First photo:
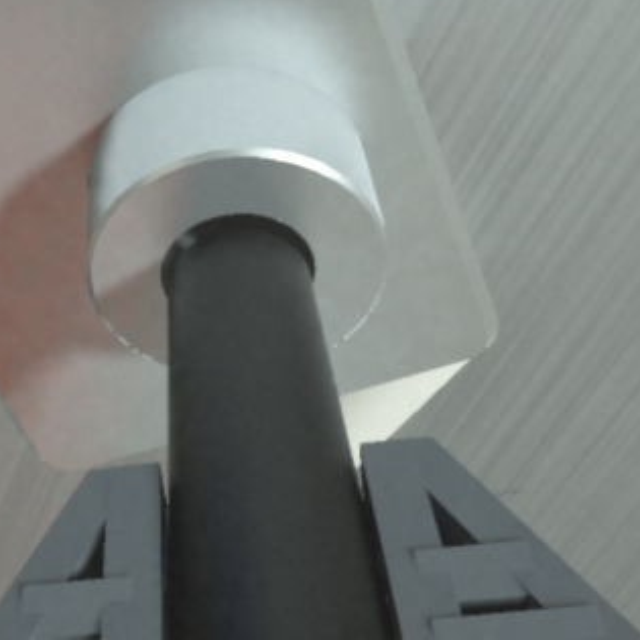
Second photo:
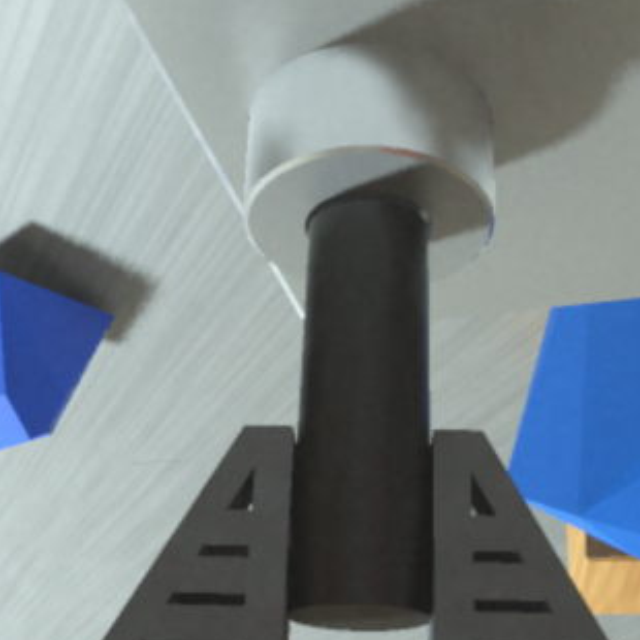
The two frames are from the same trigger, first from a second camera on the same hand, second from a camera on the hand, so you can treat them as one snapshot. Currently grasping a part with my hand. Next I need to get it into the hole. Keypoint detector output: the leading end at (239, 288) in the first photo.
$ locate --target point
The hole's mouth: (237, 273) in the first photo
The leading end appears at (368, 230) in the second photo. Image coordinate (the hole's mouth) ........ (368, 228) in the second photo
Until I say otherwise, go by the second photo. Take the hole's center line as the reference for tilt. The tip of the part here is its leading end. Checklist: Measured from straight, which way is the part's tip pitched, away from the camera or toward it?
The tip is pitched 6° toward the camera.
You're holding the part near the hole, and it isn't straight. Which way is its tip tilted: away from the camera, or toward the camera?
toward
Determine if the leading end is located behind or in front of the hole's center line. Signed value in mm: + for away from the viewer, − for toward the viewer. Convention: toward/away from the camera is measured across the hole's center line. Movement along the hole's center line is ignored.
-0.8
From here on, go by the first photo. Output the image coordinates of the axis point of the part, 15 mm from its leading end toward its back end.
(256, 439)
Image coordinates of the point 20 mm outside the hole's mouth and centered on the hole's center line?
(264, 507)
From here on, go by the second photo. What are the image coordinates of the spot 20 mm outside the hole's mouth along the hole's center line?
(363, 434)
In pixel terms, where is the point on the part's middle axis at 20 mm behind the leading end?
(363, 446)
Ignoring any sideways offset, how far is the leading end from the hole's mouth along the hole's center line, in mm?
0.7 mm
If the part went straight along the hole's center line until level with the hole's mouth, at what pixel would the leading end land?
(368, 223)
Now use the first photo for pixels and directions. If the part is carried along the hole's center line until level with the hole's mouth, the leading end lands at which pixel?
(238, 281)
